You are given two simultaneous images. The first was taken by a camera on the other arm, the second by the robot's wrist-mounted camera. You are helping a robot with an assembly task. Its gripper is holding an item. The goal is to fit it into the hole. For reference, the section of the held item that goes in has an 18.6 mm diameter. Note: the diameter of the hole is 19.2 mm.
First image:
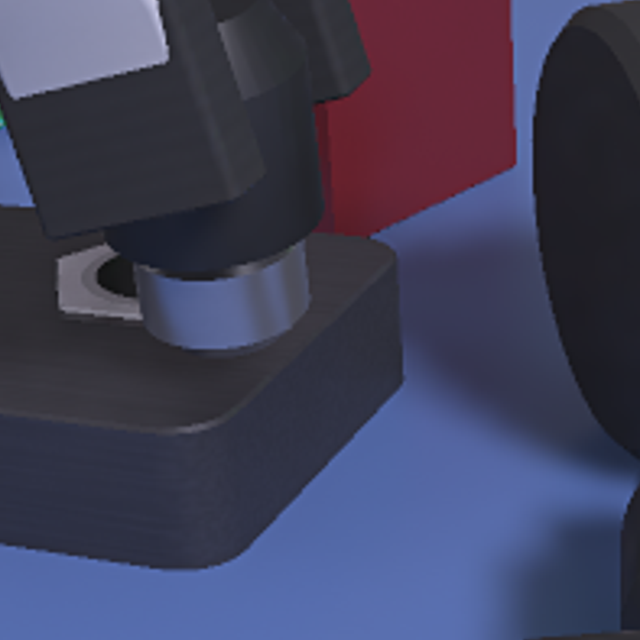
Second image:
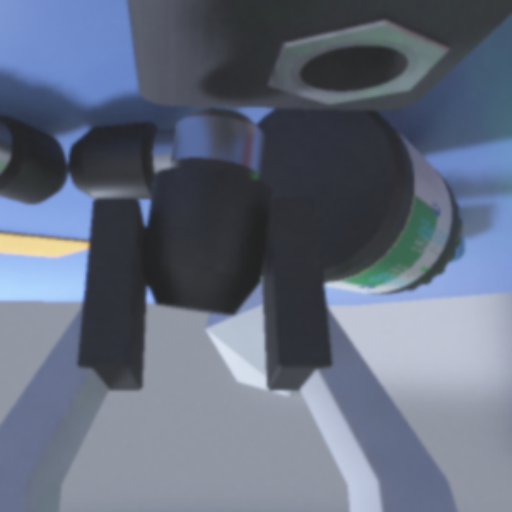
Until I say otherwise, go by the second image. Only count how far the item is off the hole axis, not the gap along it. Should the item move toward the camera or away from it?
toward
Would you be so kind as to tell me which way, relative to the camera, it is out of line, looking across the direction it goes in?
Away from the camera
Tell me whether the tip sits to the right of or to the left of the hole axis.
left
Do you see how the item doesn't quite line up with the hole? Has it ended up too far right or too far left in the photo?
It's ended up too far left.
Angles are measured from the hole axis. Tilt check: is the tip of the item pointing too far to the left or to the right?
right
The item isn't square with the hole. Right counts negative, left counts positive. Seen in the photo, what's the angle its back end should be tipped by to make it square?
-8°
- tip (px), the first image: (228, 327)
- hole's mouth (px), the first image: (174, 270)
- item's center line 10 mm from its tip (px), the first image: (217, 248)
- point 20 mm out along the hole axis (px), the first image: (161, 112)
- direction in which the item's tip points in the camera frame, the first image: [0.15, 0.87, 0.47]
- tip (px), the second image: (222, 120)
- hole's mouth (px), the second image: (352, 70)
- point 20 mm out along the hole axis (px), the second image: (358, 176)
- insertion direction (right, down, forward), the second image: [0.00, -0.98, 0.19]
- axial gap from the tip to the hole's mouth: 3.5 mm
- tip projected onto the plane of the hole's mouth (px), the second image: (222, 104)
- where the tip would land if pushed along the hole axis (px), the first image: (230, 356)
